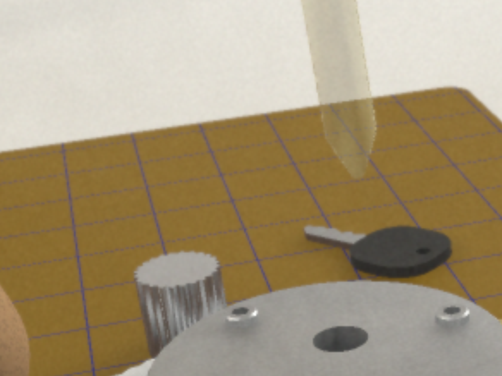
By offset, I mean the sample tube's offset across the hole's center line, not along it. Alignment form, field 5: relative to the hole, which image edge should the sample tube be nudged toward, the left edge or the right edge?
Left edge

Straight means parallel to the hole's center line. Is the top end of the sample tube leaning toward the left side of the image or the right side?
Left side

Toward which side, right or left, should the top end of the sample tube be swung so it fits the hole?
right

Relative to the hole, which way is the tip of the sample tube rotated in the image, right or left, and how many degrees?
Right, 3 degrees

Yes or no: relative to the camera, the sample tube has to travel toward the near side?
Yes

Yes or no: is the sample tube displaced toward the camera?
No

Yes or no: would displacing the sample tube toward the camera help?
Yes
